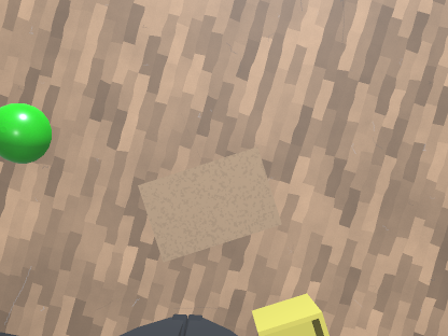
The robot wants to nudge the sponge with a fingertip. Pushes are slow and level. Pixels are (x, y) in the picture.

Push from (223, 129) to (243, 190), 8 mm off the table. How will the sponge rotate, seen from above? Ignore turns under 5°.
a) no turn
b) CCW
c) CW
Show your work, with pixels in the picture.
In the picture, it goes mostly down.
The center of mass is at (210, 203).
The push's line passes right of the center of mass.
Pushing down, right of the center of mass, turns it clockwise.
Answer: c
